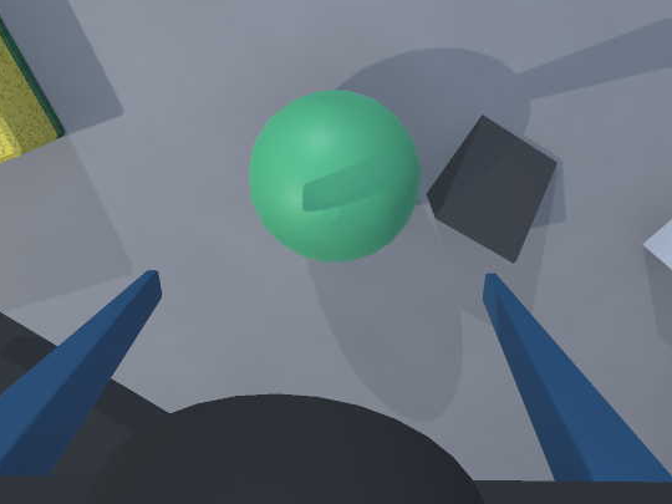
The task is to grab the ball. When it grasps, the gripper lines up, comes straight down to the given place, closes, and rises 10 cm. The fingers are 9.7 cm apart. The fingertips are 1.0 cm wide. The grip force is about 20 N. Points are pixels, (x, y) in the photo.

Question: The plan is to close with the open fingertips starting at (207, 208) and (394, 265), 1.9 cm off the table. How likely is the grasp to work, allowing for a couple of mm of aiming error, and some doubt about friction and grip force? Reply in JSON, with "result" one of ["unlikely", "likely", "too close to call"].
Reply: {"result": "unlikely"}
